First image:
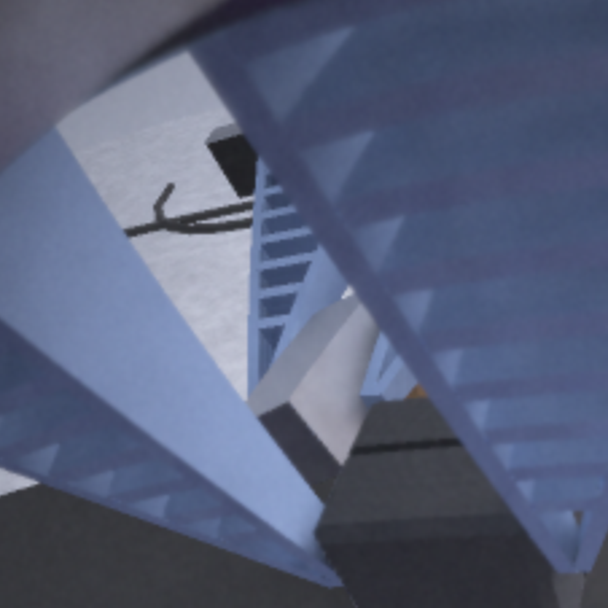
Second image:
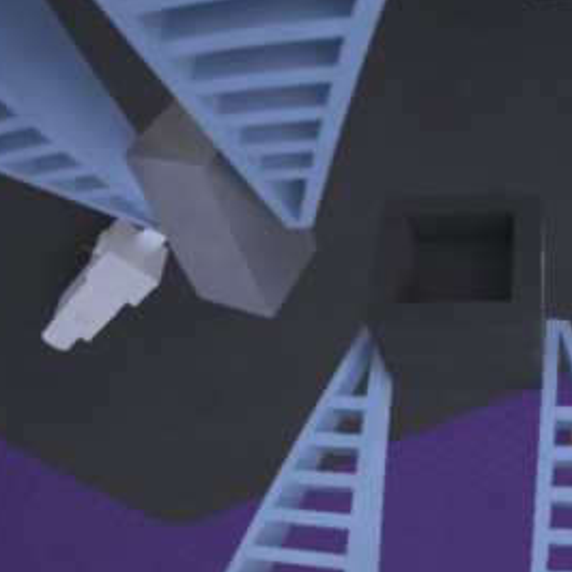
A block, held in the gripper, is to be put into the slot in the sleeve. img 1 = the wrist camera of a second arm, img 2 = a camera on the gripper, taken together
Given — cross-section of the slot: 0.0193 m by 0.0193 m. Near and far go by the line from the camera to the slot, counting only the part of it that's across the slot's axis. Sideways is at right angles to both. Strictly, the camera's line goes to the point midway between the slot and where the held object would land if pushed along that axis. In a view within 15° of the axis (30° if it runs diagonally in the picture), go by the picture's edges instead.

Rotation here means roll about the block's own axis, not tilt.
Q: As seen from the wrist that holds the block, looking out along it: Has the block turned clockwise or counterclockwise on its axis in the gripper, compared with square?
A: Clockwise

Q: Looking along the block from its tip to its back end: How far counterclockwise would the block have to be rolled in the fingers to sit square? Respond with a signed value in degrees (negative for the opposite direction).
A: -18
